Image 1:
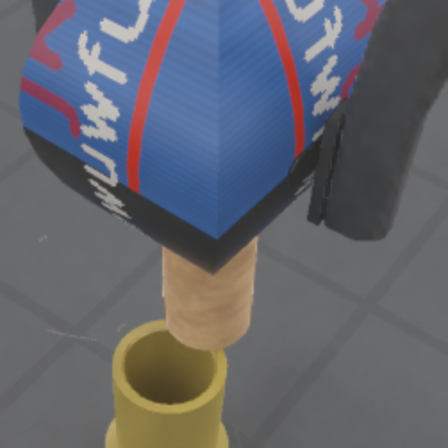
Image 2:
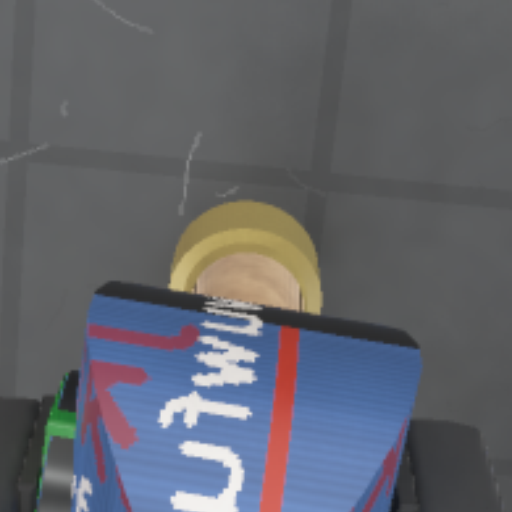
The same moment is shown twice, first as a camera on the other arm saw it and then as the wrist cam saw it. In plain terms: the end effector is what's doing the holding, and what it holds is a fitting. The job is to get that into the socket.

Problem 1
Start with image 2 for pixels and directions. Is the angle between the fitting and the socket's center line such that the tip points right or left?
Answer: right
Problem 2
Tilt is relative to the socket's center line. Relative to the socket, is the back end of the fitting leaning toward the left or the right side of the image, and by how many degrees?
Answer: Toward the left side, 2 degrees
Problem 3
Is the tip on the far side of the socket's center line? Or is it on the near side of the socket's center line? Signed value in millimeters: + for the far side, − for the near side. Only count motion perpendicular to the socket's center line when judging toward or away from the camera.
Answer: -10.3
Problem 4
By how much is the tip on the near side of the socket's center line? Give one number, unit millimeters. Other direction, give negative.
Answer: +10.3
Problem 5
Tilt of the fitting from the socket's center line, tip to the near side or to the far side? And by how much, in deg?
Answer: near side, 1°
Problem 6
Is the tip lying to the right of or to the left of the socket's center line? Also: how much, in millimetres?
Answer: right, 0.3 mm
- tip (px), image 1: (207, 317)
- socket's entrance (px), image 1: (169, 364)
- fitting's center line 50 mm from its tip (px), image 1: (214, 11)
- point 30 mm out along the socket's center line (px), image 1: (174, 215)
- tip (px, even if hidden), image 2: (247, 302)
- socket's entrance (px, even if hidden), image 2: (243, 379)
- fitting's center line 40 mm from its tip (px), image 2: (225, 496)
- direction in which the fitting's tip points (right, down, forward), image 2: [0.06, -0.33, 0.94]
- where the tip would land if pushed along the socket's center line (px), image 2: (247, 300)
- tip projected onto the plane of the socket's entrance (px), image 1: (207, 319)
